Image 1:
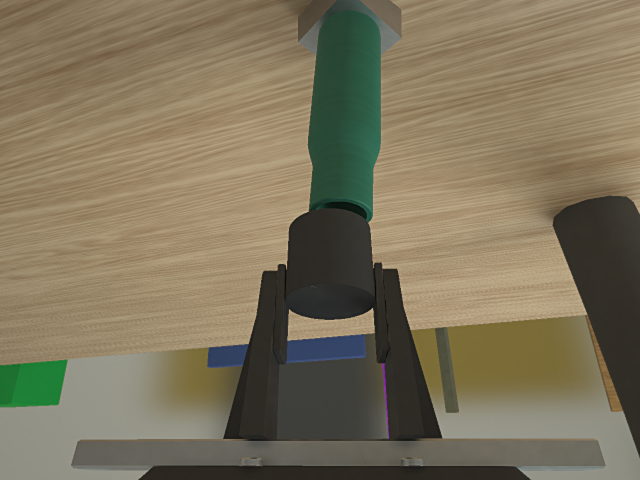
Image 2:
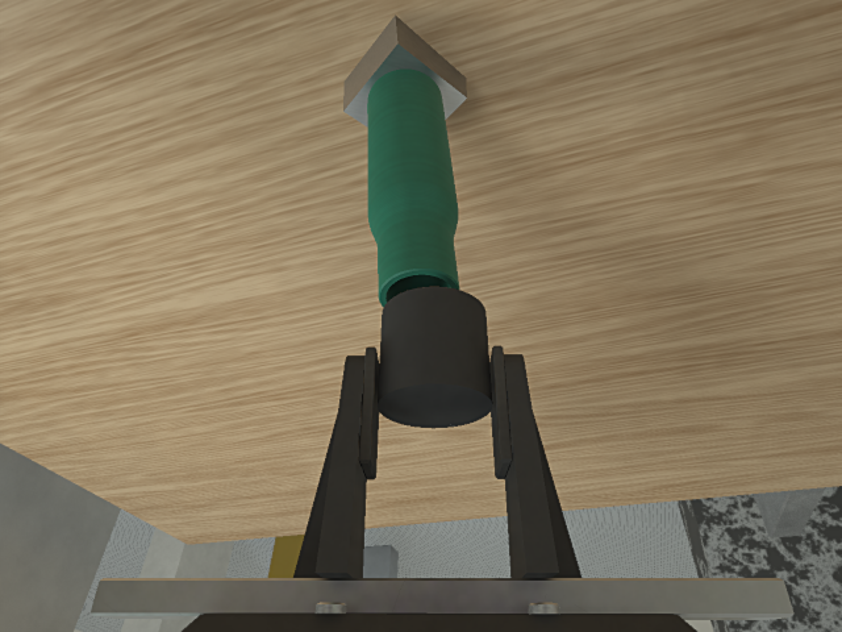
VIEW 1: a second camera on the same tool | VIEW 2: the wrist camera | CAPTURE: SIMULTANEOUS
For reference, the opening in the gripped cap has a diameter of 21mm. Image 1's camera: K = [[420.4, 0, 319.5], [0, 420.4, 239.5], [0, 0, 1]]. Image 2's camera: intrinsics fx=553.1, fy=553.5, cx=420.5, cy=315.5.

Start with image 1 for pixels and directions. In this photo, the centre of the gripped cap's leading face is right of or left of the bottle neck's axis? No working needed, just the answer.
Left

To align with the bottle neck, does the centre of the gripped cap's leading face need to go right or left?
Right

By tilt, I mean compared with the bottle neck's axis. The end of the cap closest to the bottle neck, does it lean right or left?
It leans left.

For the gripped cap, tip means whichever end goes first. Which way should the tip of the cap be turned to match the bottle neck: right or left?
Right

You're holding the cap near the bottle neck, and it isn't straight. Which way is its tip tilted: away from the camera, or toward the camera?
away
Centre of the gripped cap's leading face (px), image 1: (329, 231)
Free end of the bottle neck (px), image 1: (340, 215)
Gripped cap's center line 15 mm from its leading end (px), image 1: (329, 275)
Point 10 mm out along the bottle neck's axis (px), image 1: (339, 244)
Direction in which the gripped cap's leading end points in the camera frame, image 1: [0.00, -0.85, 0.53]
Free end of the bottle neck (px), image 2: (419, 296)
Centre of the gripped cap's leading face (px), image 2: (433, 315)
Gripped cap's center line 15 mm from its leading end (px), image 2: (434, 372)
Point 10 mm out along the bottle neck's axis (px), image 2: (421, 330)
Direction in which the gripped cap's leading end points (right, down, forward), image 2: [0.00, -0.85, 0.53]
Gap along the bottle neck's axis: 5.9 mm
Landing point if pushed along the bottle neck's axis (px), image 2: (432, 296)
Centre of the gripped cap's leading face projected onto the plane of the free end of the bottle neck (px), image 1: (330, 215)
